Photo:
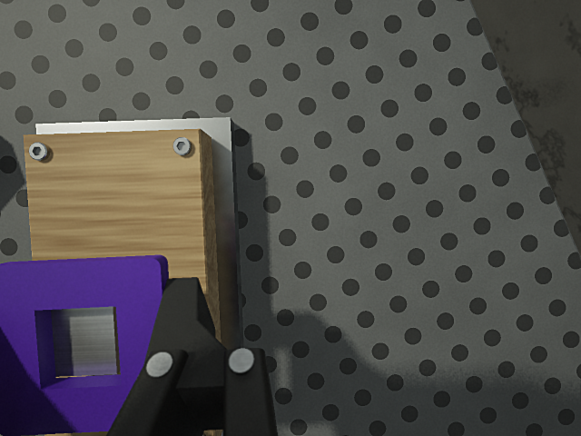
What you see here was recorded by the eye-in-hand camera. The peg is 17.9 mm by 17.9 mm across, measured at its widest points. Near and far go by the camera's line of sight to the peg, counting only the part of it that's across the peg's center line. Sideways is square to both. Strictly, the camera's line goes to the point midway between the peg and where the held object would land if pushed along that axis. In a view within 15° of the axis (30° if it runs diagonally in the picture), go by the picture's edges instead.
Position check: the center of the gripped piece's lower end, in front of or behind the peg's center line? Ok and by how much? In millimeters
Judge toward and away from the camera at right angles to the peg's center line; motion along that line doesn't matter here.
3.0 mm in front

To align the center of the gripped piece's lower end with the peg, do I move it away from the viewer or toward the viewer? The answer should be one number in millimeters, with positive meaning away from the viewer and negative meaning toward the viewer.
3.0

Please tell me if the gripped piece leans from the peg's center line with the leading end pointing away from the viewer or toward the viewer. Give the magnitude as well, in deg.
0°

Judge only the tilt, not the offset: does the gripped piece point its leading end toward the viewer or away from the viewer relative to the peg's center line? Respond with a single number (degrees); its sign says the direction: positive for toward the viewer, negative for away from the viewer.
0

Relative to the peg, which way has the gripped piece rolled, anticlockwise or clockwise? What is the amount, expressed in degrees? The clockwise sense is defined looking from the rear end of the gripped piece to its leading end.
0°
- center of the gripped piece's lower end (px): [91, 338]
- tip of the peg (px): [78, 340]
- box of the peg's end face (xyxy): [39, 303, 116, 377]
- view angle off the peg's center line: 37°

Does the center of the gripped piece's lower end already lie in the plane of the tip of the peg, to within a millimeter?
yes
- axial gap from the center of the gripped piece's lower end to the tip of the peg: 0.2 mm
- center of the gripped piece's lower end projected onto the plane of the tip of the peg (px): [91, 338]
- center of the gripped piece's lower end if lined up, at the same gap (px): [77, 340]
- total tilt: 0°
